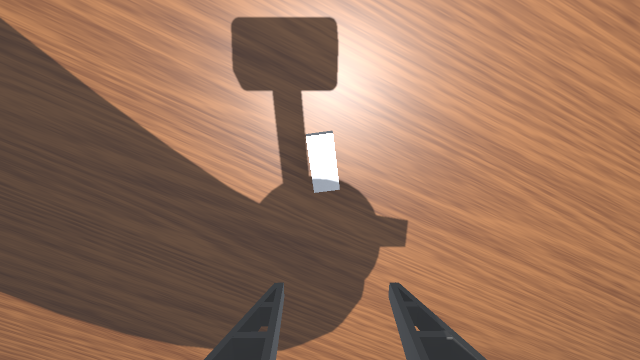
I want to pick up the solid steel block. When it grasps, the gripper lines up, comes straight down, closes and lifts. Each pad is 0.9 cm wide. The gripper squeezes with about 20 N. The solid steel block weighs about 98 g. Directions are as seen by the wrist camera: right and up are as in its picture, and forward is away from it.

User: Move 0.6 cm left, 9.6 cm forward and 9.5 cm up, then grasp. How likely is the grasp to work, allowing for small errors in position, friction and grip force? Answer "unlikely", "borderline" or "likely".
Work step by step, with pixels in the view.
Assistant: Open fingertips: (289, 133) and (355, 133)
Their height above the table: 0.4 cm
Way in: clear.
The fingers overlap it by 0.7 cm from their tips.
Width at the pads: 2.2 cm
Once gripped, the pads press on it head-on.
Weight: about 98 g
Center of mass: (323, 161), 2.3 cm horizontally from the middle of where it's gripped
The pads can hold that.
Answer: likely
